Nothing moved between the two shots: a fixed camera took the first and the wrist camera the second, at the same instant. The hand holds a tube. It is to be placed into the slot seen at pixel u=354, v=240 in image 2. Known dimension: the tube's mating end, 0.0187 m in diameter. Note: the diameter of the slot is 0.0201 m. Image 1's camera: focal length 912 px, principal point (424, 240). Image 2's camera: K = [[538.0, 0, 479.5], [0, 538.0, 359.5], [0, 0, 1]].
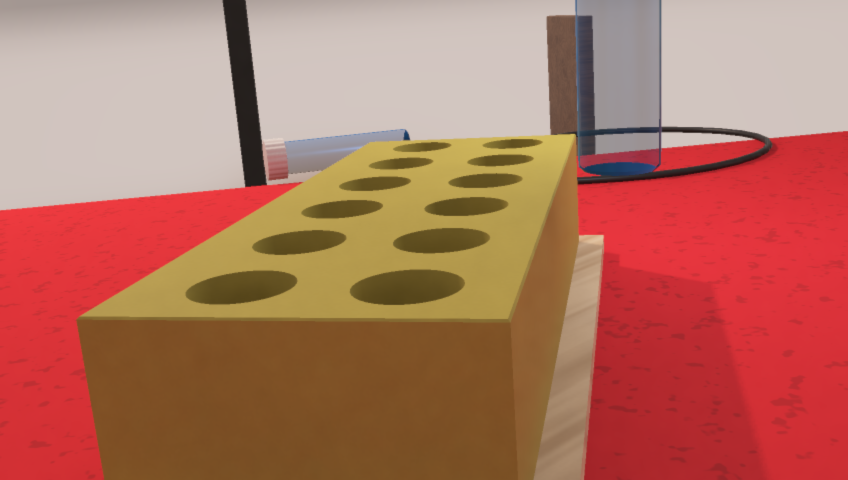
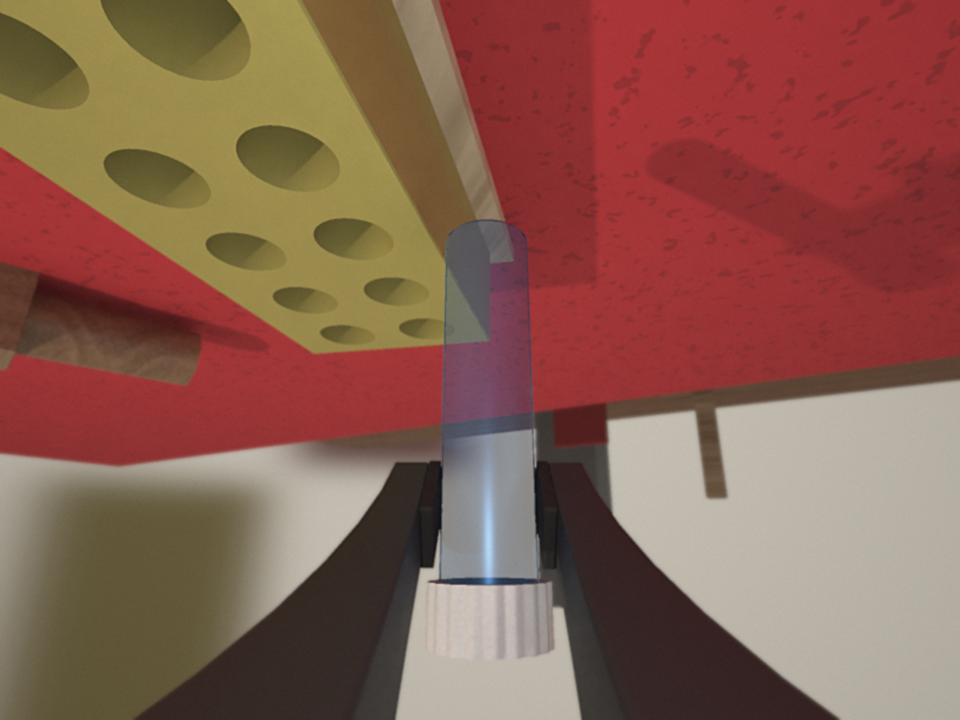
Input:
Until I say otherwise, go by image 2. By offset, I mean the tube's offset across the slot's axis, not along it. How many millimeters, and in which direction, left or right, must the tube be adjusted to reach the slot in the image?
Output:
32 mm, left

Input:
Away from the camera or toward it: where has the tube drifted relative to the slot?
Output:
Toward it

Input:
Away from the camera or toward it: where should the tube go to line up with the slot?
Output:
Away from it

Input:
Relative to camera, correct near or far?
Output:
Far
